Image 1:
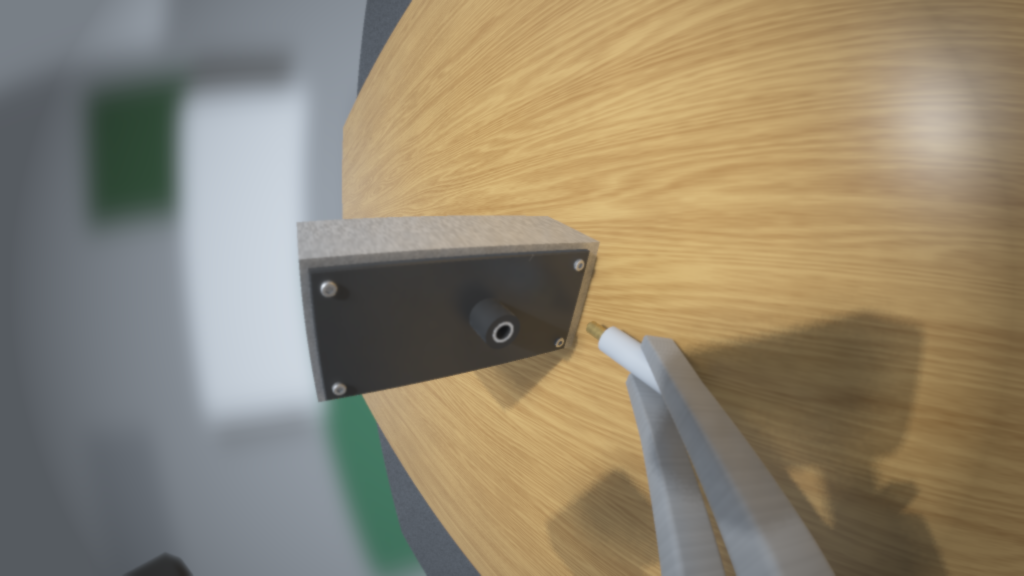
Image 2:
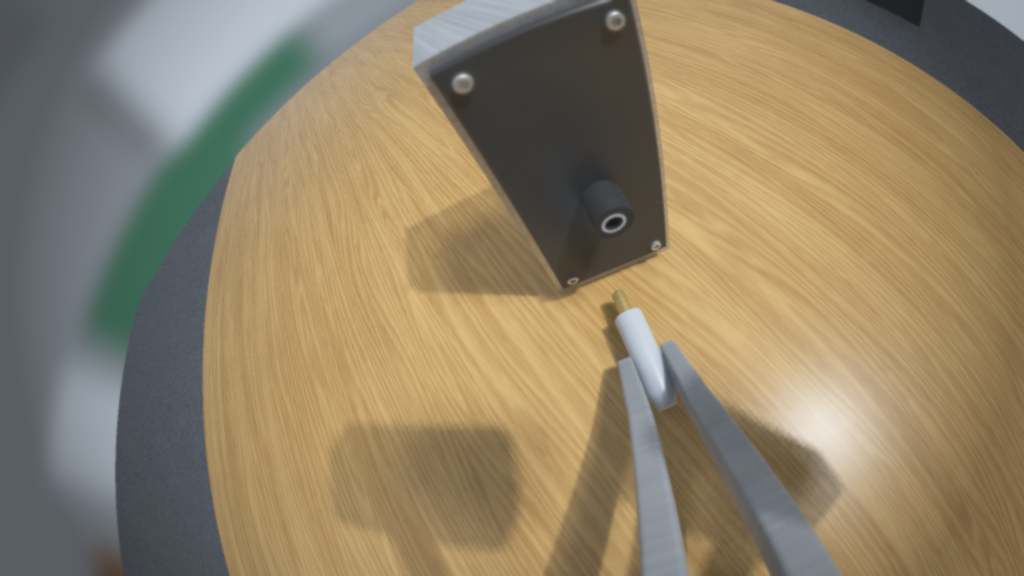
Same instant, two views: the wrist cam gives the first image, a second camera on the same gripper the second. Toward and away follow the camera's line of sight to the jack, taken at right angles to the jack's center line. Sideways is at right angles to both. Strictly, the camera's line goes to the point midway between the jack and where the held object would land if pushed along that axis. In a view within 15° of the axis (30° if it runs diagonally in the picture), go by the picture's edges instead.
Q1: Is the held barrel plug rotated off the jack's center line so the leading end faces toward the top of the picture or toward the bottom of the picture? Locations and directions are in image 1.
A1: Down
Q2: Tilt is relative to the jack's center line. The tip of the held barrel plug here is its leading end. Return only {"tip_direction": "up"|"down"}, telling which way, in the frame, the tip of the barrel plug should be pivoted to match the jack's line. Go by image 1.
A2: {"tip_direction": "up"}
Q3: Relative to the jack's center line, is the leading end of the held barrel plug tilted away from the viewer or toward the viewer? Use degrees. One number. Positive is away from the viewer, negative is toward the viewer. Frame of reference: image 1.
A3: 1
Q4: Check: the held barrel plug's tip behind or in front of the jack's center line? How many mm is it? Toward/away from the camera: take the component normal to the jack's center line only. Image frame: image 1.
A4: 37 mm behind
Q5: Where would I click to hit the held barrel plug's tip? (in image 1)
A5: (589, 325)
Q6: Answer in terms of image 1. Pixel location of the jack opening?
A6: (503, 332)
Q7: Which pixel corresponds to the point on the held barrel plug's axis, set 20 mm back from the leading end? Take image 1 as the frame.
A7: (624, 350)
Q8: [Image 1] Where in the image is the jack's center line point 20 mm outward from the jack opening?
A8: (537, 366)
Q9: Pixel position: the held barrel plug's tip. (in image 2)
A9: (617, 292)
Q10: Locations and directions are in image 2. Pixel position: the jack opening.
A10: (613, 223)
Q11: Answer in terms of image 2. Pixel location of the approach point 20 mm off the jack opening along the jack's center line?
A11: (640, 277)
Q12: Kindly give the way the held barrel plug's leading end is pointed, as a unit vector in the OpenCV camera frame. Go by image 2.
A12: [-0.25, -0.80, 0.55]
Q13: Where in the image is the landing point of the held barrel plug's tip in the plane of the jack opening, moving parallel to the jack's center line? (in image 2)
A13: (616, 292)
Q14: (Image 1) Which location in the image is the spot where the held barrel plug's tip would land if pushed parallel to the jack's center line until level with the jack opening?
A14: (589, 325)
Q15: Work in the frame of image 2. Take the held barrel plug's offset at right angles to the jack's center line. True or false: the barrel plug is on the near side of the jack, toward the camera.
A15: False
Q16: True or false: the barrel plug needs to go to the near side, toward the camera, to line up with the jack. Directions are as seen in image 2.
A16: True
